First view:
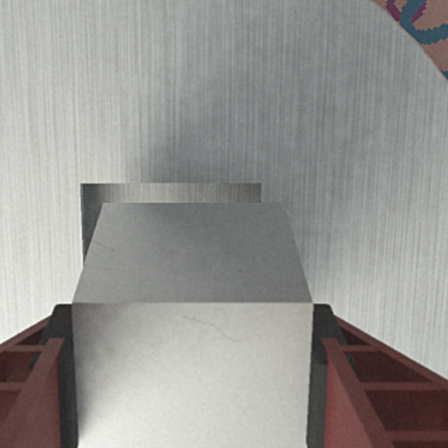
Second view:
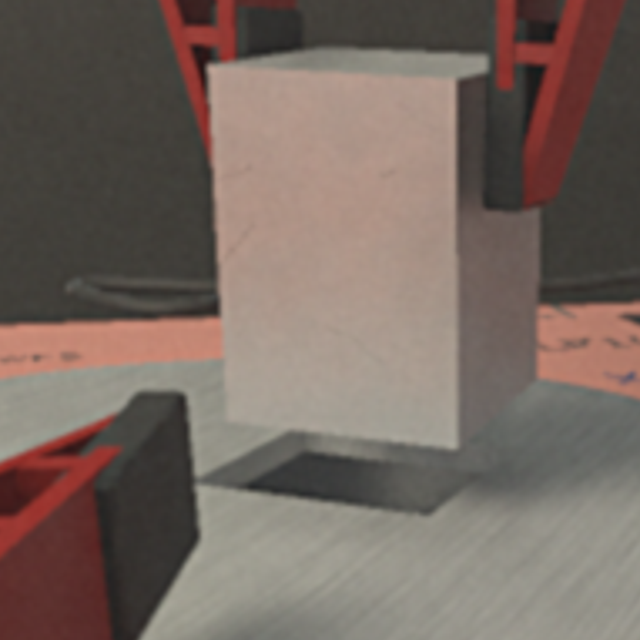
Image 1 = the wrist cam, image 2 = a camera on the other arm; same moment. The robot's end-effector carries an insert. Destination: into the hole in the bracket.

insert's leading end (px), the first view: (193, 286)
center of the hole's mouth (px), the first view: (171, 270)
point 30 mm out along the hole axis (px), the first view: (167, 317)
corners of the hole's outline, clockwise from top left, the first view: (79, 183), (261, 183), (257, 351), (86, 351)
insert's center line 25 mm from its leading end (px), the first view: (193, 338)
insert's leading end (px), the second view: (390, 399)
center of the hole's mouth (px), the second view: (360, 465)
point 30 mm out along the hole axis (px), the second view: (362, 273)
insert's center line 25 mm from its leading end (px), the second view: (387, 237)
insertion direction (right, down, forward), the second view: [-0.05, 0.97, 0.23]
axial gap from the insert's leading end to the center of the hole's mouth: 11.0 mm
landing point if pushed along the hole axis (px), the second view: (389, 468)
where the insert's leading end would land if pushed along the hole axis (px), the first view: (193, 270)

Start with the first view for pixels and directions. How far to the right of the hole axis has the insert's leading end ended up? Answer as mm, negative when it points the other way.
4.8

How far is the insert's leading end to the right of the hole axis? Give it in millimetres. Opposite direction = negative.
4.8

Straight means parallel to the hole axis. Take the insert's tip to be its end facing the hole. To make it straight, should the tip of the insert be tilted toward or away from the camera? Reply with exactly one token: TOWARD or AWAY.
AWAY

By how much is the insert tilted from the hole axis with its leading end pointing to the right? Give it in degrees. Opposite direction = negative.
0

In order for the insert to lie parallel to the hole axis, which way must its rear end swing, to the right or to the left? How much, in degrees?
0°

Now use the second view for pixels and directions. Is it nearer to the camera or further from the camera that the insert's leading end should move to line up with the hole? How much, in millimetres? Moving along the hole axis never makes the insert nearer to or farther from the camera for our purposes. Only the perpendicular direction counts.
2.1 mm further

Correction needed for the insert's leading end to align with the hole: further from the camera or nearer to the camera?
further
